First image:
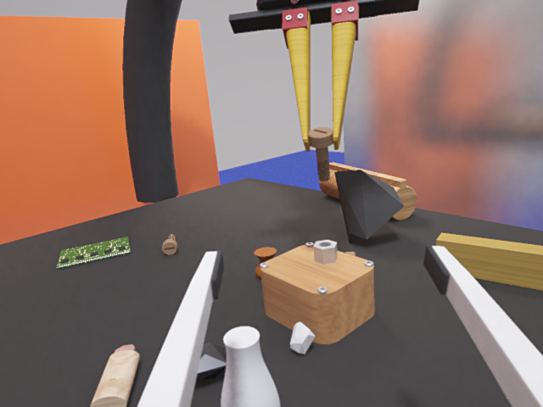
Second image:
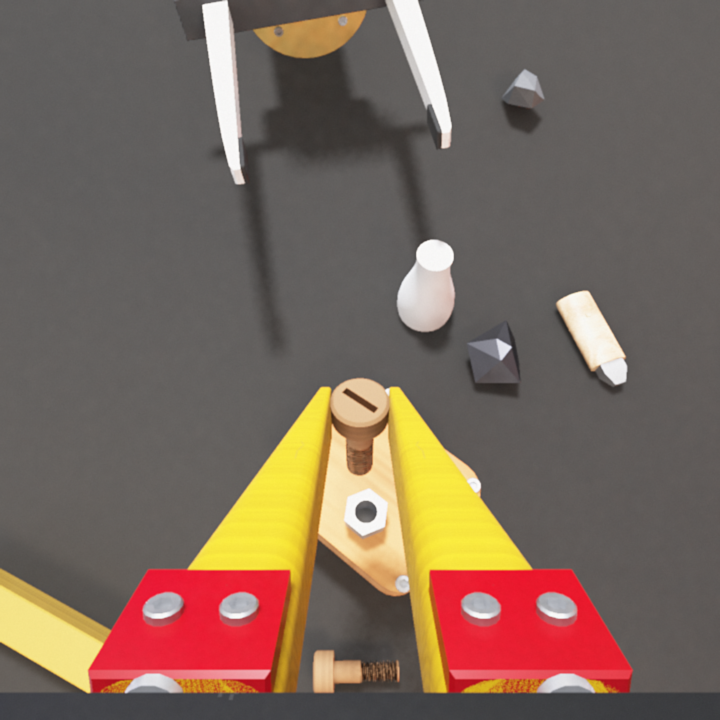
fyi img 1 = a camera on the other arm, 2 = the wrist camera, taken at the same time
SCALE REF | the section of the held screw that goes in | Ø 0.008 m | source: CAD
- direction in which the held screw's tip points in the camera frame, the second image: [0.00, 0.64, 0.77]
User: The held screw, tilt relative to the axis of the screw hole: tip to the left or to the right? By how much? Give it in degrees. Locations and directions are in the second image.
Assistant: 0°
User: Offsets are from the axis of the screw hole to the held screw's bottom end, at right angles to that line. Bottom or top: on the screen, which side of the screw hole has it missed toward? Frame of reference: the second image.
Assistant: top
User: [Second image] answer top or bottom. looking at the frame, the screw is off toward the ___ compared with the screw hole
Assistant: top
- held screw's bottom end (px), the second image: [359, 464]
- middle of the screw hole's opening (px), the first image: [325, 244]
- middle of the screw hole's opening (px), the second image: [366, 511]
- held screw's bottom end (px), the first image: [324, 178]
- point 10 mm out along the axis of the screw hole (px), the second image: [366, 506]
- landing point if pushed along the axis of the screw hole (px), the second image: [359, 496]
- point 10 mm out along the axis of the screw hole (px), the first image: [324, 230]
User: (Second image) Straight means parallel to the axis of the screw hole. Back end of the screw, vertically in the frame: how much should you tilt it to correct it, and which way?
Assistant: 16°, down
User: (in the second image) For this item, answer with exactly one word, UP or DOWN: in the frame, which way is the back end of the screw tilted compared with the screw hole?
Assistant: UP
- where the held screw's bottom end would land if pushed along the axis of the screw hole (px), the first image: [328, 247]
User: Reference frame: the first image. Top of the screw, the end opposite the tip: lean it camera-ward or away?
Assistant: Away
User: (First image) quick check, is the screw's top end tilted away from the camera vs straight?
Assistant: no
